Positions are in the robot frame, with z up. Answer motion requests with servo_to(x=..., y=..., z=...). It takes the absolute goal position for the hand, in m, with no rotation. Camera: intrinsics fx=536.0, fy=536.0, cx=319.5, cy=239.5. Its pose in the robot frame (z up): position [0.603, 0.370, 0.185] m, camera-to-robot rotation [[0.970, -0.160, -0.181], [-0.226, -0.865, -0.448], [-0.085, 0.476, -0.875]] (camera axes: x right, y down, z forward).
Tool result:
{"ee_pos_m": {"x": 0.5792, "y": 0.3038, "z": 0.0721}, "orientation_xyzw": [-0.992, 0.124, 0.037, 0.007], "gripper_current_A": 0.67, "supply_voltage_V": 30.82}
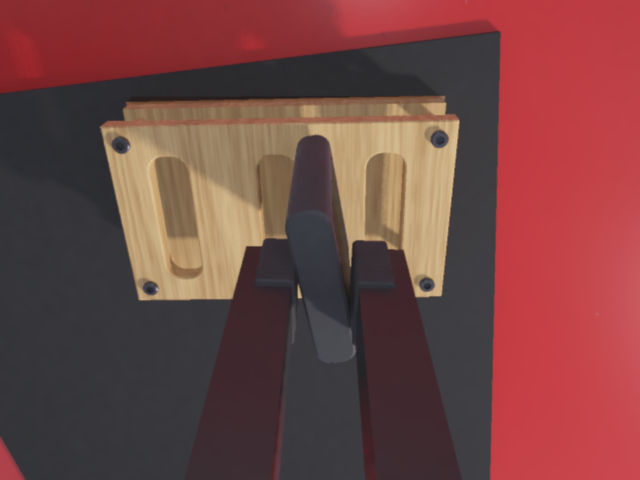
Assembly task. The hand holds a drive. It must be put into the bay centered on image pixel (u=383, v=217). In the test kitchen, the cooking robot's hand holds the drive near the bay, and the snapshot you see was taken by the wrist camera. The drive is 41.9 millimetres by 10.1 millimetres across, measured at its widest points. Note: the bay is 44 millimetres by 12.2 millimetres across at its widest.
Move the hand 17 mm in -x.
servo_to(x=0.5622, y=0.3038, z=0.0721)
